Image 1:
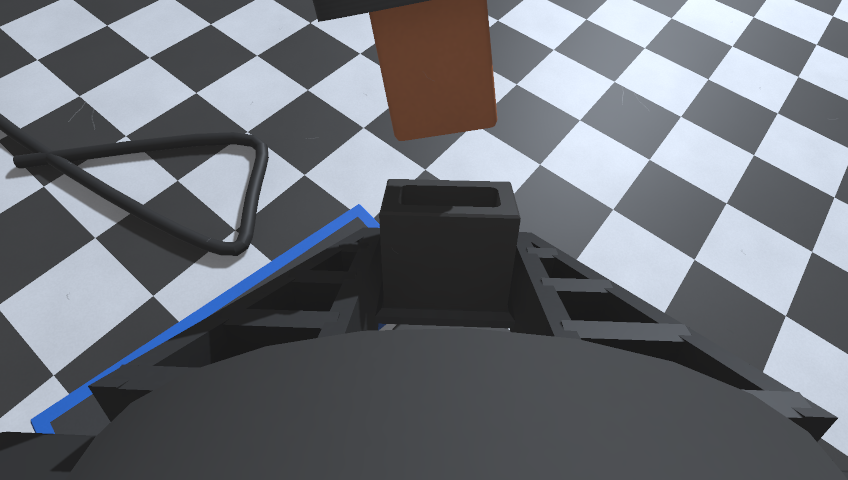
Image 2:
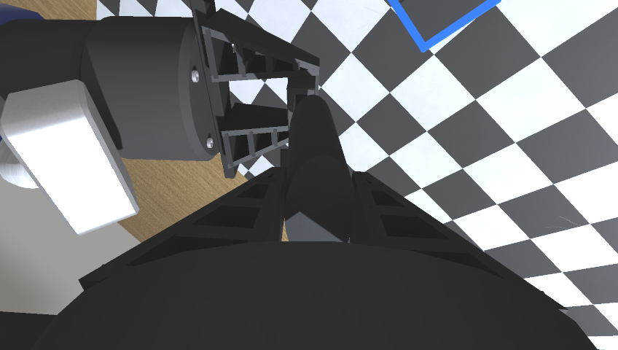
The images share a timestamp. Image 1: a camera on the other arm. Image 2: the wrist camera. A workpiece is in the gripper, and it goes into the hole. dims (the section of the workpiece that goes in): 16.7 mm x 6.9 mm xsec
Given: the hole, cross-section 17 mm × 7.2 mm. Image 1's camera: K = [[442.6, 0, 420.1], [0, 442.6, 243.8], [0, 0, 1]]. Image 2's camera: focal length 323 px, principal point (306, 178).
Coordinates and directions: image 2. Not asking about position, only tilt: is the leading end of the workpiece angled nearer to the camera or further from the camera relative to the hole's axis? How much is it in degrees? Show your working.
Leading end at (309, 120)
50 mm back along its center line: (315, 174)
If it were straight, that would be at (303, 198)
The difference has a component of 22.7 px nearer to the camera
At about 2.42 px/mm, that's 22.7 / 2.42 = 9.4 mm
Its tail end leans asin(9.4 / 50) = 11° that way, so its leading end points further from the camera
Answer: 11° further
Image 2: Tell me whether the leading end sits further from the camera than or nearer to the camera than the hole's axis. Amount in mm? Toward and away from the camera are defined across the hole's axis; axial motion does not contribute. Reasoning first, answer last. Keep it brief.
Image 2: leading end at (309, 120), hole at (300, 111)
Image 1: leading end at (446, 128), hole at (449, 195)
Let g be the gap along the axis, d the offset away from image 2's camera, and s the offset to the right in image 2
s ≈ 4.4 mm
In image 2 it looks 3.4 mm out along the axis: 0.47 g + 0.88 d - 0.03 s = 3.4
In image 1 it looks 11.0 mm out along the axis: 0.88 g - 0.03 d + 0.47 s = 11.0
Solving: g = 10.1 mm, d = -1.4 mm
Answer: 1.4 mm nearer
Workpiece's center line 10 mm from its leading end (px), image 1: (436, 65)
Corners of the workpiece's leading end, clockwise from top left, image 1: (401, 130), (493, 116), (495, 127), (397, 141)
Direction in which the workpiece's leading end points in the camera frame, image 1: [0.17, 0.86, 0.49]
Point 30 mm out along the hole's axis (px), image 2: (296, 147)
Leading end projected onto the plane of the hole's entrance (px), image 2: (310, 110)
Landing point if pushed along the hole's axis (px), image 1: (444, 183)
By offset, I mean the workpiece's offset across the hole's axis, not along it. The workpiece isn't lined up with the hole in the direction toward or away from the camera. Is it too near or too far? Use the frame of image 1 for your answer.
Too far
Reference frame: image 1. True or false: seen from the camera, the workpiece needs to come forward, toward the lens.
True
